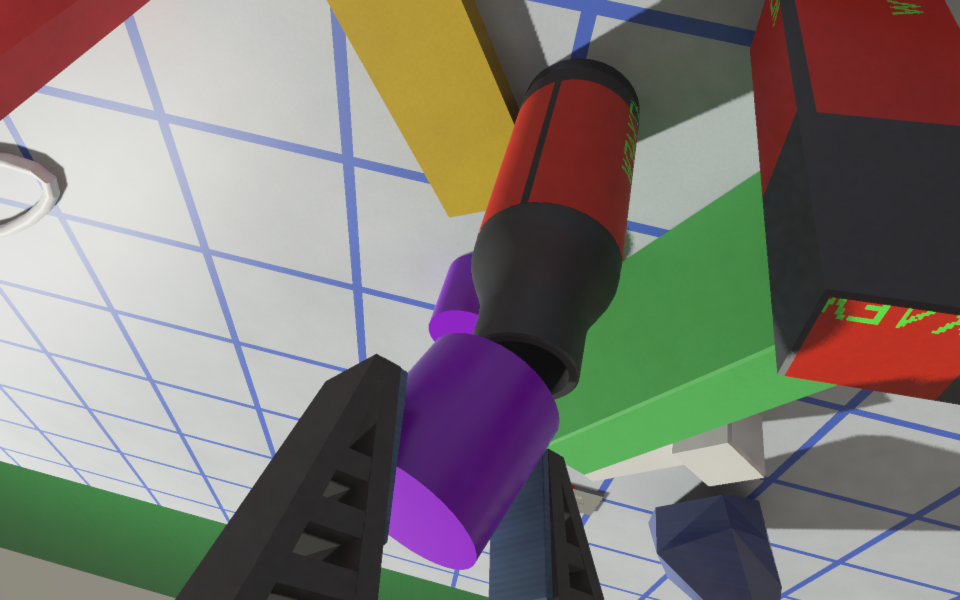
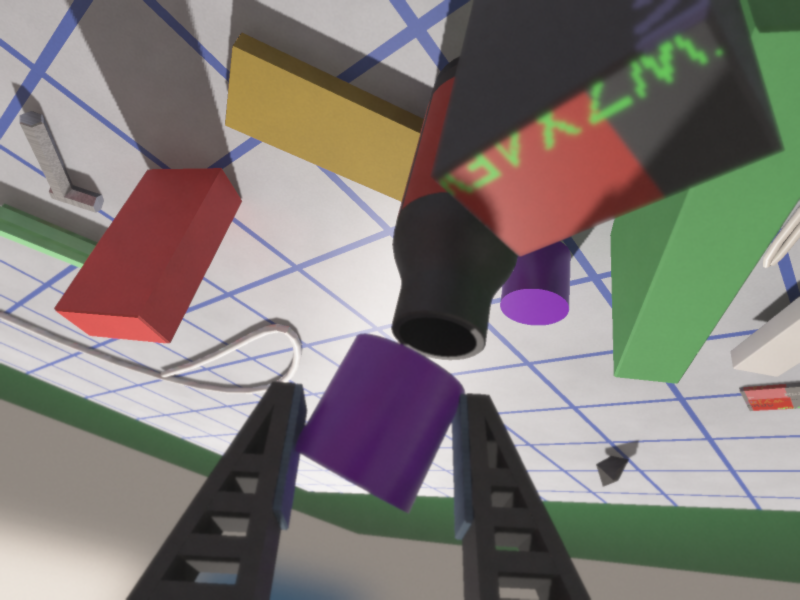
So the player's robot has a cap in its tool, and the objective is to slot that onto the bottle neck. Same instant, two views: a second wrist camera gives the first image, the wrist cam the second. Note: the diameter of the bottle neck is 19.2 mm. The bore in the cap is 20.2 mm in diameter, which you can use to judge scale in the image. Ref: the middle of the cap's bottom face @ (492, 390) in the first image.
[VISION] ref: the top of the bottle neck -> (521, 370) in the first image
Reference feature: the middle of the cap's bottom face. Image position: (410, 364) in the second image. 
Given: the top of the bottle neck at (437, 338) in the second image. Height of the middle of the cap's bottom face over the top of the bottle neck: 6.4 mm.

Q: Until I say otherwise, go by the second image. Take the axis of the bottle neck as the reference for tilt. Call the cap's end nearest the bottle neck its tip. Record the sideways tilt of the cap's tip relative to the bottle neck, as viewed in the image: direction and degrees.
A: Right, 15°

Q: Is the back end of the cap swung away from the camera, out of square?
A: Yes

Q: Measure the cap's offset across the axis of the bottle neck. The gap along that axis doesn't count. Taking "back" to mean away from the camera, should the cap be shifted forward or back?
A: forward
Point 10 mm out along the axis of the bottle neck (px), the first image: (509, 422)
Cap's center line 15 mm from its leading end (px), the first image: (439, 461)
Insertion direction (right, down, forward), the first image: [0.23, -0.74, 0.64]
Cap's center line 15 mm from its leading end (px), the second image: (373, 434)
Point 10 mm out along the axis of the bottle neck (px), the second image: (429, 384)
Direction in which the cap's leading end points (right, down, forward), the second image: [0.46, -0.83, 0.32]
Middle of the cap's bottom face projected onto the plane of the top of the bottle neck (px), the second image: (416, 336)
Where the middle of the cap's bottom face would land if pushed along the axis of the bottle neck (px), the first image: (500, 357)
